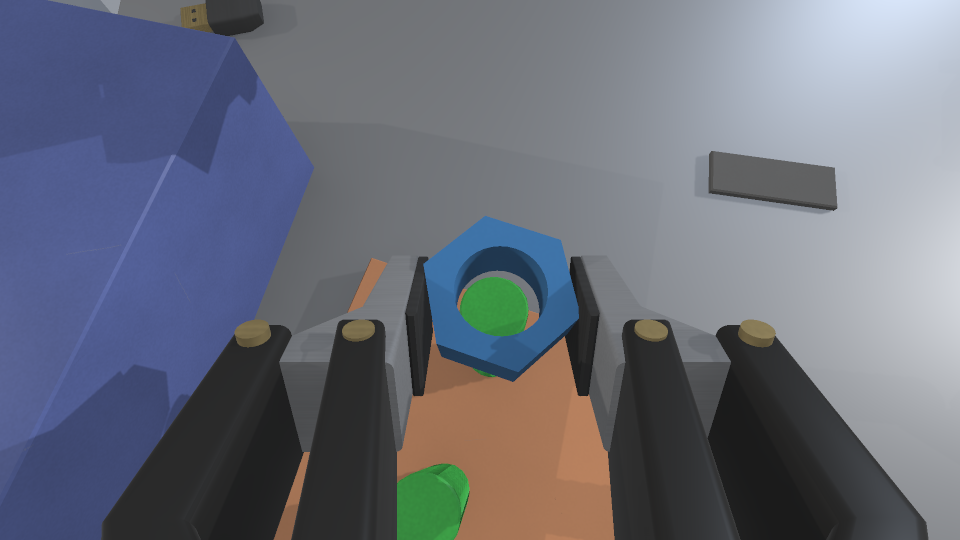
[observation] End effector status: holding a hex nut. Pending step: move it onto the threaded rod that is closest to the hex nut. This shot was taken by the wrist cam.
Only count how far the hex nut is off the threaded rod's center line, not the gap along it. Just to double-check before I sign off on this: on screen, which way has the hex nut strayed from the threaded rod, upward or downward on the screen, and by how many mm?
Downward, 2.8 mm
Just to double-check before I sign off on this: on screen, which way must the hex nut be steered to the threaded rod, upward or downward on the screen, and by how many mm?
Upward, 2.8 mm
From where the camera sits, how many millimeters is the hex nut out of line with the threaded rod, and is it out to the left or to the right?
0.6 mm, to the right
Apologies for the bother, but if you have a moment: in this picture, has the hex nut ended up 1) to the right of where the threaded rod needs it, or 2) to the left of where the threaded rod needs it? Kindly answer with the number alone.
1
